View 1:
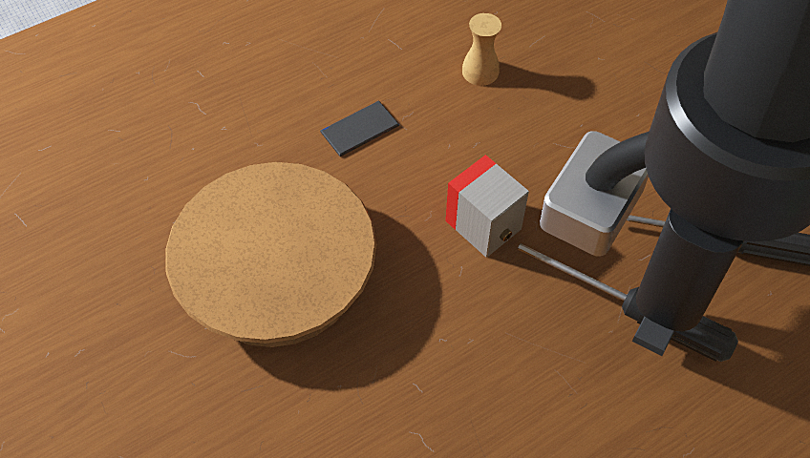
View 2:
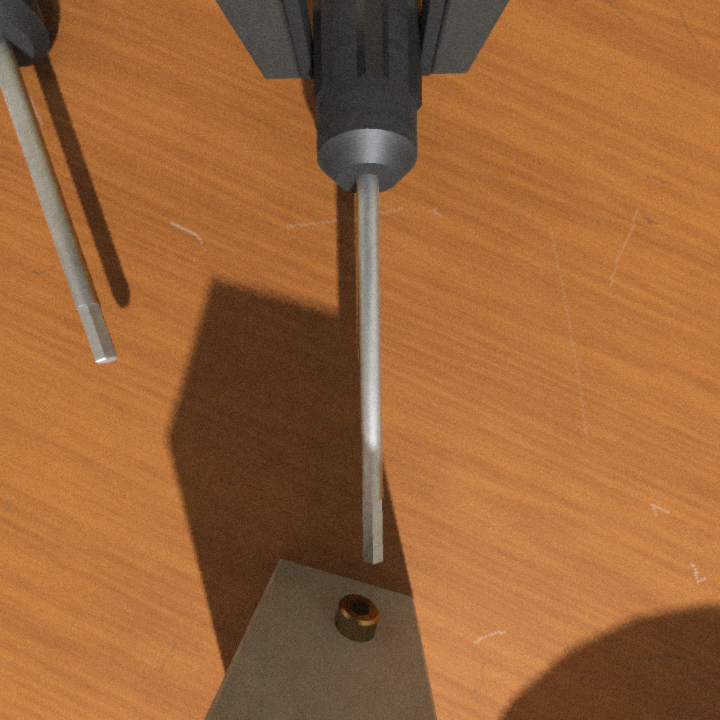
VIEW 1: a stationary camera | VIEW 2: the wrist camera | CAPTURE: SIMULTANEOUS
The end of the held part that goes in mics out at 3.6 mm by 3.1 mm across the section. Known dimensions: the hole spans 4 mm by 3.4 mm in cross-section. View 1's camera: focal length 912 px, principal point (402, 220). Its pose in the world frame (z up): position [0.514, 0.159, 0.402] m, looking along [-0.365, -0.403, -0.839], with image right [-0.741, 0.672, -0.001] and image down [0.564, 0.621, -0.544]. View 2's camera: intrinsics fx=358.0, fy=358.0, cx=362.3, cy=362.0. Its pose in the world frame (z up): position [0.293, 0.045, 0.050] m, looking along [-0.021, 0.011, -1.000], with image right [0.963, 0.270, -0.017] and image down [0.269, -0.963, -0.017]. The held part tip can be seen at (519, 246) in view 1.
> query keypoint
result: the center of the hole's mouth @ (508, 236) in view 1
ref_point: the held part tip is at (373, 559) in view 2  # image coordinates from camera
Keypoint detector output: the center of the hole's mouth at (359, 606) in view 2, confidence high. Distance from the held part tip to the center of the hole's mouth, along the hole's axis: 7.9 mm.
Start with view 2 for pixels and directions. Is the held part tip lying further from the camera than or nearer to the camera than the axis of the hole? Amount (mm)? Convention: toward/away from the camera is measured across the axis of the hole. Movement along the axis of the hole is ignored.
0 mm
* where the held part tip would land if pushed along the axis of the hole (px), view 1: (508, 236)
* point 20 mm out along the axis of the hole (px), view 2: (393, 486)

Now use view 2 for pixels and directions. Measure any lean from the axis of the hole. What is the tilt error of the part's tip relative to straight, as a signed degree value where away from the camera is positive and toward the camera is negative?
+4°
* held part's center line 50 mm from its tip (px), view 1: (606, 288)

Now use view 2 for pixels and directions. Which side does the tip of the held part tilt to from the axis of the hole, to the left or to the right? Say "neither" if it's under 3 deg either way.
right
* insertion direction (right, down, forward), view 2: [-0.27, 0.96, -0.01]
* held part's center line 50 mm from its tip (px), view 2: (368, 247)
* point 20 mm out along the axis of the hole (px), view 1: (535, 261)
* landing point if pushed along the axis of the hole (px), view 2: (359, 607)
